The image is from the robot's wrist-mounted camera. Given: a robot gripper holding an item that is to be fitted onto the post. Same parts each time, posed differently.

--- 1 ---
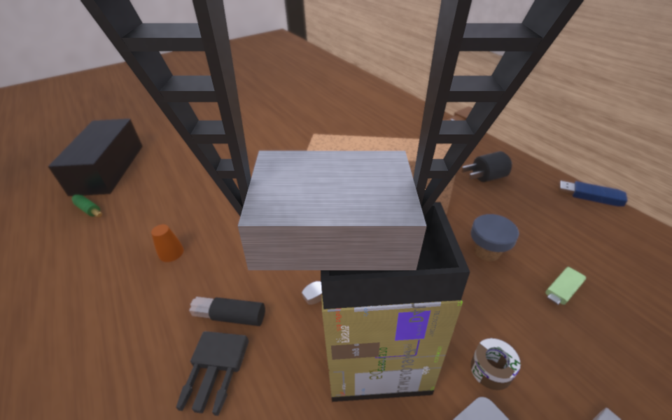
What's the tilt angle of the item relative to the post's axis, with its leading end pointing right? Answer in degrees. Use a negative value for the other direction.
-3

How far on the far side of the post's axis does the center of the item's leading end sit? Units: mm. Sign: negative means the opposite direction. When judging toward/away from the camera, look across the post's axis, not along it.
-3.4

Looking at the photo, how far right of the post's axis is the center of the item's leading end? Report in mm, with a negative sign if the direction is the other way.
-22.9
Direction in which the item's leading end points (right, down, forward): [0.00, 0.75, 0.66]
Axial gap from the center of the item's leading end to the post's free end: 9.1 mm

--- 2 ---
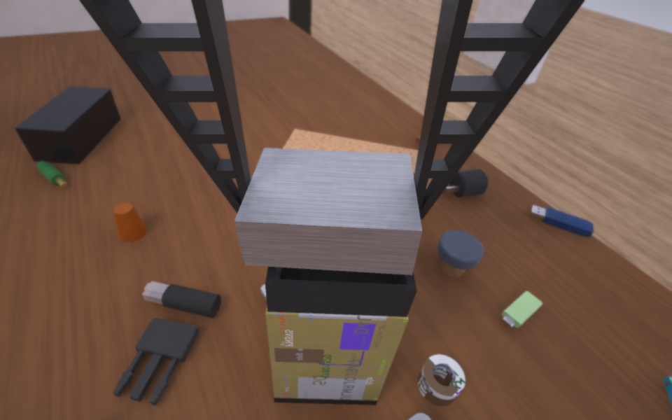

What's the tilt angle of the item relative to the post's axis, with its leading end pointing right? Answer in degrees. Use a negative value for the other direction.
4

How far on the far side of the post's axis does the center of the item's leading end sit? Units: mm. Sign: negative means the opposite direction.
1.9

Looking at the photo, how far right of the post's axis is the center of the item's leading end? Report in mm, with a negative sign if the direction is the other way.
-4.4
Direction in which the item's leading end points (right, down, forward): [0.00, 0.75, 0.66]
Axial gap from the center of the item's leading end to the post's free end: 8.5 mm

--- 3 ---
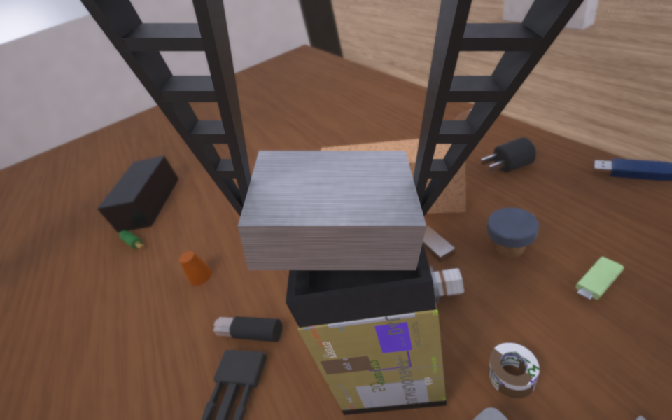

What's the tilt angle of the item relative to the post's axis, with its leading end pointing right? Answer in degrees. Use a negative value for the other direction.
-13

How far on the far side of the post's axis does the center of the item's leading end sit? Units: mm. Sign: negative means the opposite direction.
3.0

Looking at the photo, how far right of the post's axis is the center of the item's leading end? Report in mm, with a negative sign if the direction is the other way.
-5.9
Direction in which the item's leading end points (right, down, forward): [0.00, 0.75, 0.66]
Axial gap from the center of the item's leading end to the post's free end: 14.6 mm

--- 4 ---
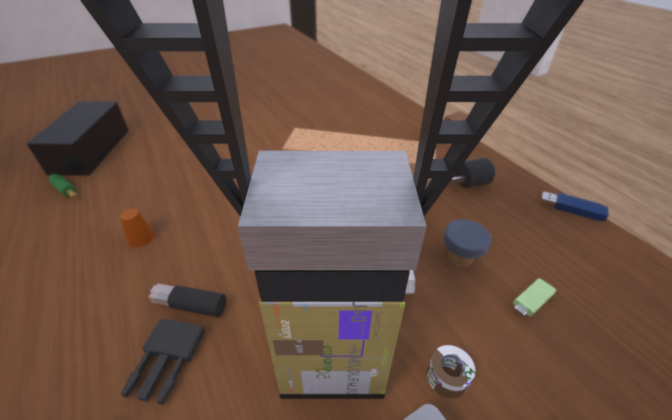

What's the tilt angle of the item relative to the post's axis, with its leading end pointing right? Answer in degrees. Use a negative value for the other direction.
0

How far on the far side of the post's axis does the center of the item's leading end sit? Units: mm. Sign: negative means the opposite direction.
0.0

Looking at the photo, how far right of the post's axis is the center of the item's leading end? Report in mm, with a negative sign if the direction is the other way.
0.0
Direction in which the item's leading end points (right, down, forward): [0.00, 0.75, 0.66]
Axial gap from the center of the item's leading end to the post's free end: 3.0 mm

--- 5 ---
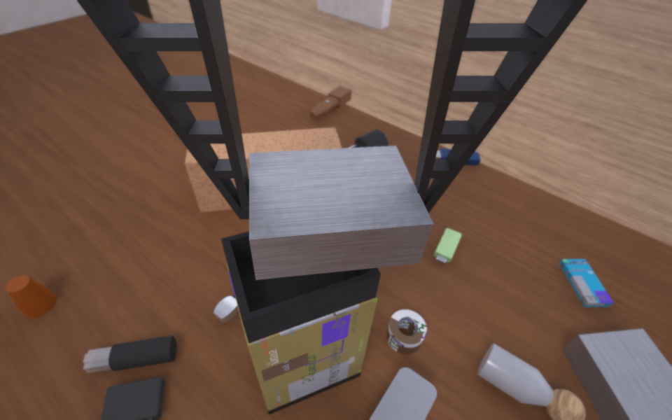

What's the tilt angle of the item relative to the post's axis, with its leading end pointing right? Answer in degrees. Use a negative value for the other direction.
-1

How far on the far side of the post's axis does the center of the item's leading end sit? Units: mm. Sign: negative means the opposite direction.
4.3

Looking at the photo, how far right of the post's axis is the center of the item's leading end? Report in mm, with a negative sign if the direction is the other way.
13.6
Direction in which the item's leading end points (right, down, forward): [-0.05, 0.71, 0.71]
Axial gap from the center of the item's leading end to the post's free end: 13.9 mm

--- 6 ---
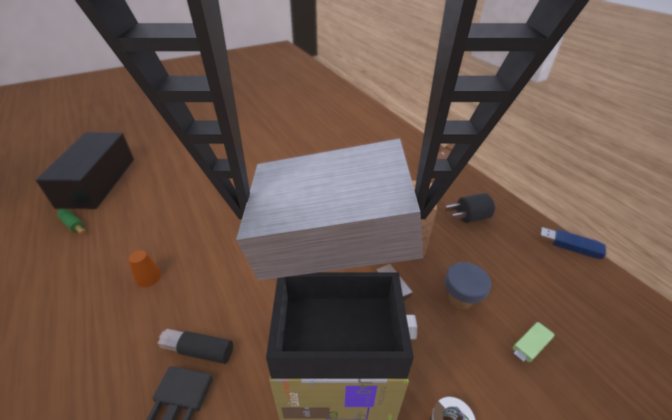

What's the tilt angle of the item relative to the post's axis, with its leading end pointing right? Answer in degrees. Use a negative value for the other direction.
12

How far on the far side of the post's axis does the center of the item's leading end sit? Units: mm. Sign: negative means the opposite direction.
17.5

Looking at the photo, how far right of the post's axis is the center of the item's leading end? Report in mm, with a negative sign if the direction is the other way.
-1.2
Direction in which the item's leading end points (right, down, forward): [0.20, 0.74, 0.64]
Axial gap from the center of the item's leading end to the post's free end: 33.4 mm

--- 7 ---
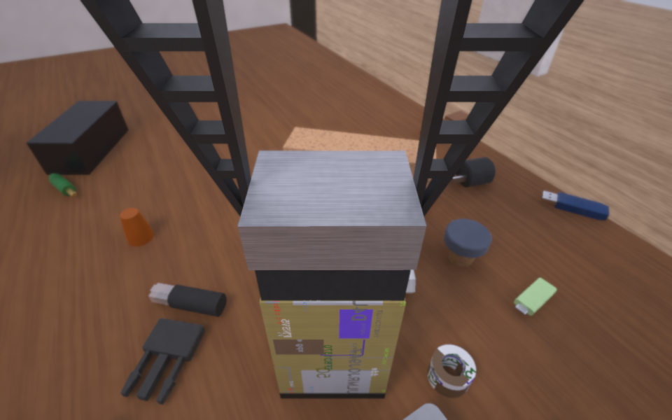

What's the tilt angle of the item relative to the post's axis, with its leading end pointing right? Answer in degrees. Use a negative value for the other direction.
0

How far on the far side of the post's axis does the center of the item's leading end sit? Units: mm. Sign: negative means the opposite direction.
0.0

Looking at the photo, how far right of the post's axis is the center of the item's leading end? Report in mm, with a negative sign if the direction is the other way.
-0.2
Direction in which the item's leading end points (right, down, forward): [0.00, 0.75, 0.66]
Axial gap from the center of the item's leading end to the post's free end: 2.1 mm

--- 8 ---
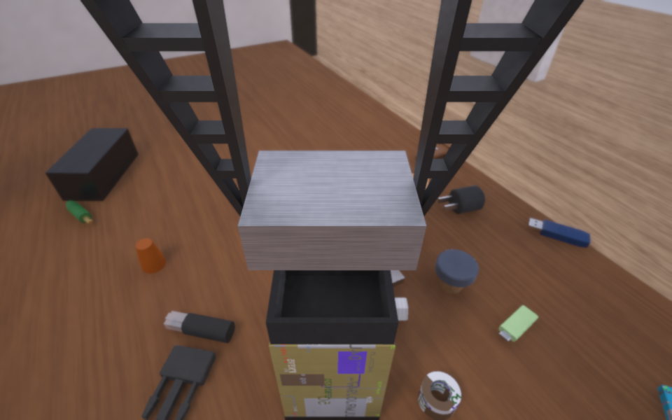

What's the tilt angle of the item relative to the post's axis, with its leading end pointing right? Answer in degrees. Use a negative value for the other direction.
0

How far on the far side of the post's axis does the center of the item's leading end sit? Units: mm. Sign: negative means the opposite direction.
0.0

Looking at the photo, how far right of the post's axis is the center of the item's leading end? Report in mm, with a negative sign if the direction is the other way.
0.0
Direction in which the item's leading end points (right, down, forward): [0.00, 0.75, 0.66]
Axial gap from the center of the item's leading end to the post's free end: 37.1 mm
